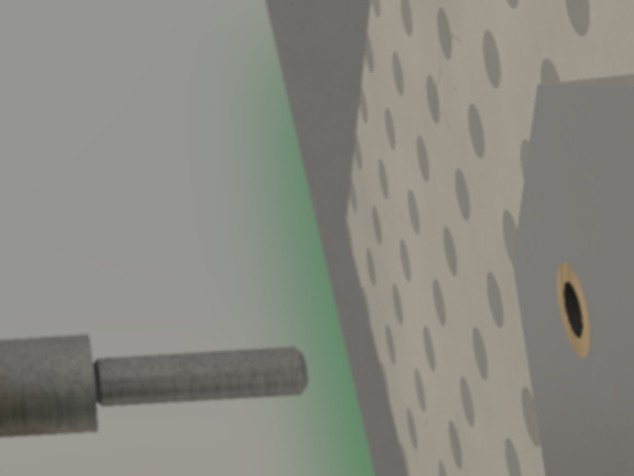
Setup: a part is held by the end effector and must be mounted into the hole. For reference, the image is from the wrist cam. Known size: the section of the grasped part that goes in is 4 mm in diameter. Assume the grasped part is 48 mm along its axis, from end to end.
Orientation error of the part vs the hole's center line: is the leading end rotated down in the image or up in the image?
down
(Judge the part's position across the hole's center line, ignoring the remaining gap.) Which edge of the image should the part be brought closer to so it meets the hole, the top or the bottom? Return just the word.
top
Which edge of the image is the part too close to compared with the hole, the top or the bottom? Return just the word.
bottom
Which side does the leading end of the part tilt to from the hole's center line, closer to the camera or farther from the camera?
farther
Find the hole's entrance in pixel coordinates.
(573, 309)
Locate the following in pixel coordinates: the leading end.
(304, 370)
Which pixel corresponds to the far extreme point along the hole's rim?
(565, 310)
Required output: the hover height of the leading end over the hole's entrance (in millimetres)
23.2
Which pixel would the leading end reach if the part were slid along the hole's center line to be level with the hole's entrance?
(587, 345)
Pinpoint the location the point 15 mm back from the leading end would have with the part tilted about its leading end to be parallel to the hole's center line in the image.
(127, 385)
